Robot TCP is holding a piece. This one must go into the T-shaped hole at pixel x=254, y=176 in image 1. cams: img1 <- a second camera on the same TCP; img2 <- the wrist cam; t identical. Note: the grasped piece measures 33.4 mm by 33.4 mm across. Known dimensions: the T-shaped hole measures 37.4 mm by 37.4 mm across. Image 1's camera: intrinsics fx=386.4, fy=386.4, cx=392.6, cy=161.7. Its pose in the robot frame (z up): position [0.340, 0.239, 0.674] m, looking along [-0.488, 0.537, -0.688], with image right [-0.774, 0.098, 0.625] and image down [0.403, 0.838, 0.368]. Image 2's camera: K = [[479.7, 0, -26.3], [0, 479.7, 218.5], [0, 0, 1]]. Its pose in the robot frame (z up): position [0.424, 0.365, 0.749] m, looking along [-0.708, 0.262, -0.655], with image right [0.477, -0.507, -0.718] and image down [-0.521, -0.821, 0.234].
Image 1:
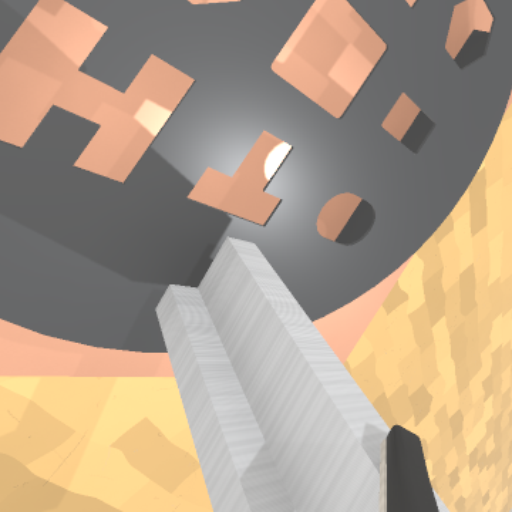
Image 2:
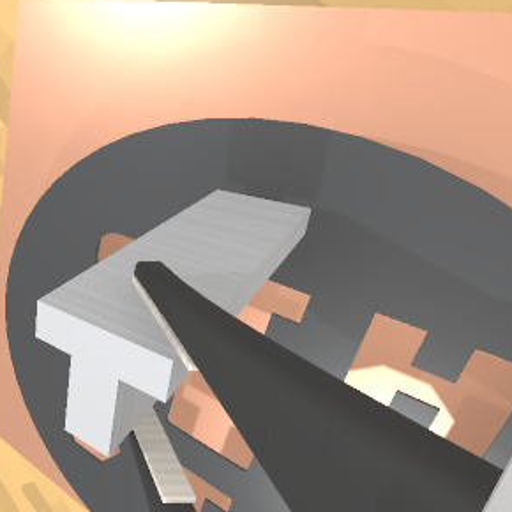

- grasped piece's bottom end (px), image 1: (220, 276)
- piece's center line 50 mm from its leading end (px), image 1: (268, 366)
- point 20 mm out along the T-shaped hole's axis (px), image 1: (274, 197)
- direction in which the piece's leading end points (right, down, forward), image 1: [-0.61, -0.34, 0.71]
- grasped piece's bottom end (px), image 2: (253, 237)
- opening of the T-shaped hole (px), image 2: (249, 313)
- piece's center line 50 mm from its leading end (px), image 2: (208, 279)
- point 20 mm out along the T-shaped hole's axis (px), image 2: (232, 330)
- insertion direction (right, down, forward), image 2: [0.72, -0.23, 0.66]
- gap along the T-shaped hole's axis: 12.4 mm
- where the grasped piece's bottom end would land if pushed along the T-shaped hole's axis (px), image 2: (262, 229)
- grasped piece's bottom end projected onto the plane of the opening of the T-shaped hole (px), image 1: (211, 259)

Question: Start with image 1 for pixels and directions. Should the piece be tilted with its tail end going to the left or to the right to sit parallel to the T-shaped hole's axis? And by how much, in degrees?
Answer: 0°

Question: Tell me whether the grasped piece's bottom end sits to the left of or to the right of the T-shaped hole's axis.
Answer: left

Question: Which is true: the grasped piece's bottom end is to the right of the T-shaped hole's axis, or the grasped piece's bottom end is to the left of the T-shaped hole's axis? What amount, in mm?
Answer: left, 32.4 mm

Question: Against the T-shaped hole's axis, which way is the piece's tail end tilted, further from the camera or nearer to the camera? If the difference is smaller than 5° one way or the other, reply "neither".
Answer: neither

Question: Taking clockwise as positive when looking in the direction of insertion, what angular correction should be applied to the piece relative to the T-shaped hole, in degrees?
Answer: 4°

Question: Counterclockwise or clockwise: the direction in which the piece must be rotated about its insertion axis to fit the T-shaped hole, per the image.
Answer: clockwise

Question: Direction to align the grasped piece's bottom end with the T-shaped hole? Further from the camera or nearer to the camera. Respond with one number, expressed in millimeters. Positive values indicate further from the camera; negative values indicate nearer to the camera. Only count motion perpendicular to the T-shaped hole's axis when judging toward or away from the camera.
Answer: -23.3

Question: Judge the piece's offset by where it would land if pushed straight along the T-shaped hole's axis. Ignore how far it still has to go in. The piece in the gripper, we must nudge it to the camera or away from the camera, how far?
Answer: To the camera, 23.3 mm.

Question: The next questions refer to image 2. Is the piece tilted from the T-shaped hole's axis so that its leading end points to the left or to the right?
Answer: left

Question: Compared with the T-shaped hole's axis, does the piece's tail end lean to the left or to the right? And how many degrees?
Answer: right, 2°
